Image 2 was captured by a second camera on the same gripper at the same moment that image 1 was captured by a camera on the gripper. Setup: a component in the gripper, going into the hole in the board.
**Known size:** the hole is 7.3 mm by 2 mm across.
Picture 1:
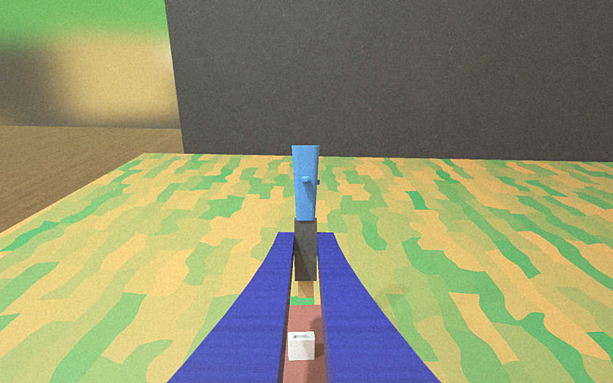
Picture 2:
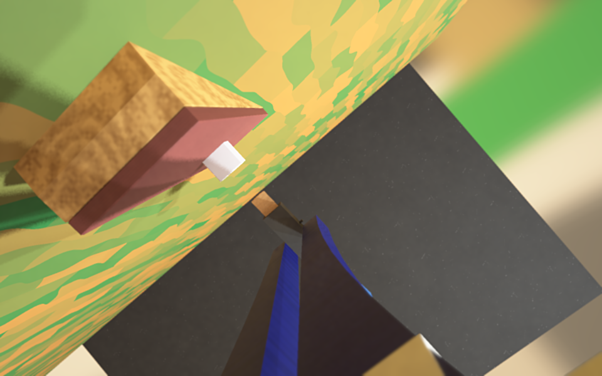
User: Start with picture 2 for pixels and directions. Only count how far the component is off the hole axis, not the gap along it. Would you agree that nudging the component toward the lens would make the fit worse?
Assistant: No

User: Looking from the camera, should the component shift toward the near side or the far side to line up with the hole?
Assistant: Near side

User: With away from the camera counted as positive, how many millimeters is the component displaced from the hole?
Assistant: 8.1 mm

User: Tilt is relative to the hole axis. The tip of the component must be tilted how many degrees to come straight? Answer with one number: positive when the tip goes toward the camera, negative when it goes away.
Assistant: -4°

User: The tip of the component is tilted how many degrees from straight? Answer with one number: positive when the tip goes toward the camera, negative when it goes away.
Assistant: +4°

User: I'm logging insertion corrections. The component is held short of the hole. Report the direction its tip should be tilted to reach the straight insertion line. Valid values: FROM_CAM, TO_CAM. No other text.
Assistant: FROM_CAM
